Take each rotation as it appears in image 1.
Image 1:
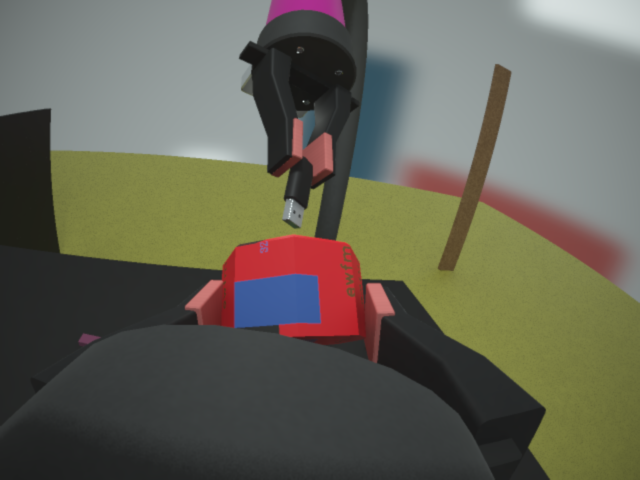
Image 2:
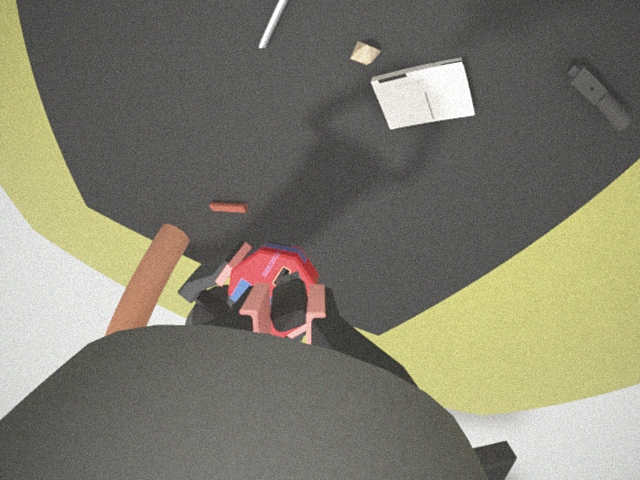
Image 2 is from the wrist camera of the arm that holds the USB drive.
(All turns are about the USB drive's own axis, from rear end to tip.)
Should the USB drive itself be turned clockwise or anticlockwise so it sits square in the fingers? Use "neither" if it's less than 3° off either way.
anticlockwise
